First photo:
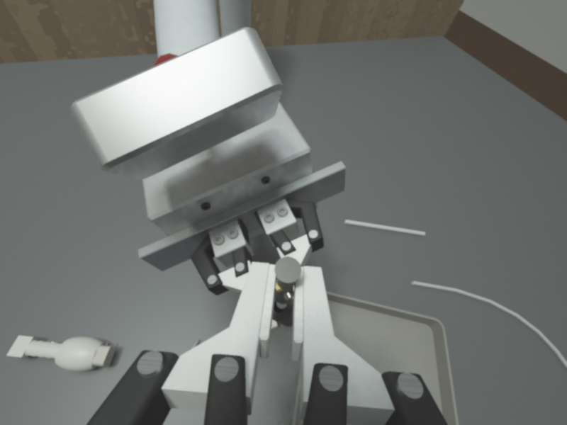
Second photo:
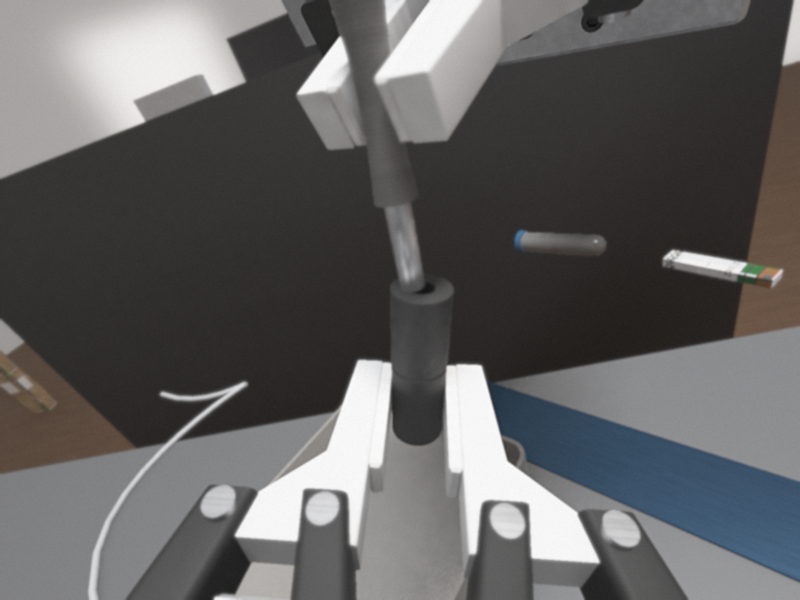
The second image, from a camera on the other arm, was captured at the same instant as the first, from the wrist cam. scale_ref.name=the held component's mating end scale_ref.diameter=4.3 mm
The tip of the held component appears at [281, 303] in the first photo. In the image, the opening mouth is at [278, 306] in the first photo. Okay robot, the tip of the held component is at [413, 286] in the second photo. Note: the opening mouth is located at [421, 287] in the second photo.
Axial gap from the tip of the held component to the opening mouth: 0.5 mm
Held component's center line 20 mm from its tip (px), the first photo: [284, 290]
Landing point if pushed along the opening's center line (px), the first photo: [282, 303]
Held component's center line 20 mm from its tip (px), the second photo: [390, 169]
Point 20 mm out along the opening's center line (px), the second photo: [426, 170]

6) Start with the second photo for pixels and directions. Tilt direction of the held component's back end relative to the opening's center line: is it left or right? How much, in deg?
11° left
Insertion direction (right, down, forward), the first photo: [0.13, 0.43, 0.89]
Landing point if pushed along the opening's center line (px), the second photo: [413, 288]
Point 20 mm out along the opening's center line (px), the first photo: [269, 298]

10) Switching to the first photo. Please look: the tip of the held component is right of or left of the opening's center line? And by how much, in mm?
1.2 mm right
